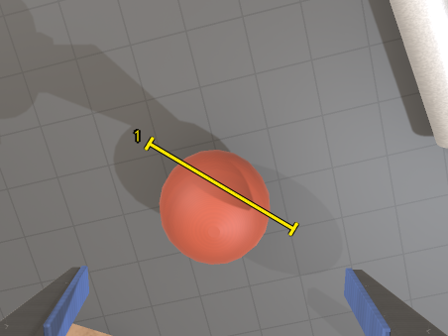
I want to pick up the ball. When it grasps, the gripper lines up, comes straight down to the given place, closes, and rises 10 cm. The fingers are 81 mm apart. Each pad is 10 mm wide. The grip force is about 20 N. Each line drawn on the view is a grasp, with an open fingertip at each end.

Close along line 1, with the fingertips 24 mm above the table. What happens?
It's held firmly, and lifts cleanly.
